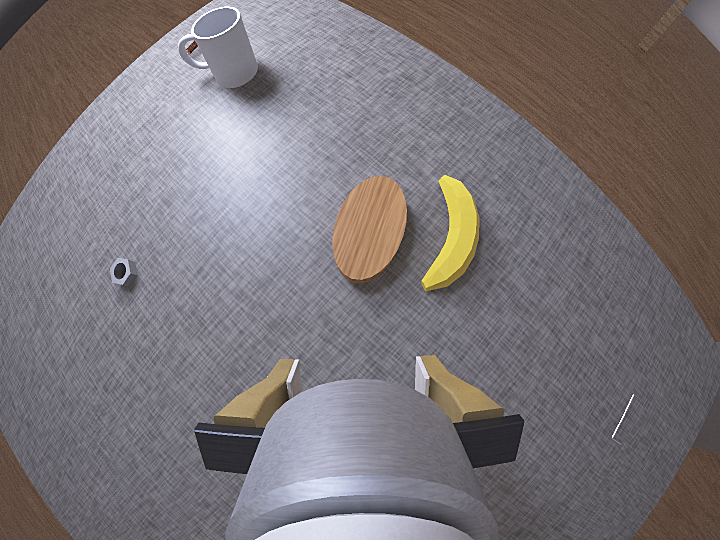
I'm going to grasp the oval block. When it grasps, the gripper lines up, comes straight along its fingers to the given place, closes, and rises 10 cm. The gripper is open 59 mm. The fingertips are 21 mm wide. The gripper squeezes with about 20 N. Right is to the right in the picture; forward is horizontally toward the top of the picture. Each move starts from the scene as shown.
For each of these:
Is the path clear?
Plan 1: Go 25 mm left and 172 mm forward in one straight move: Yes
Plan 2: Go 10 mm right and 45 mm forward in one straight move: Yes
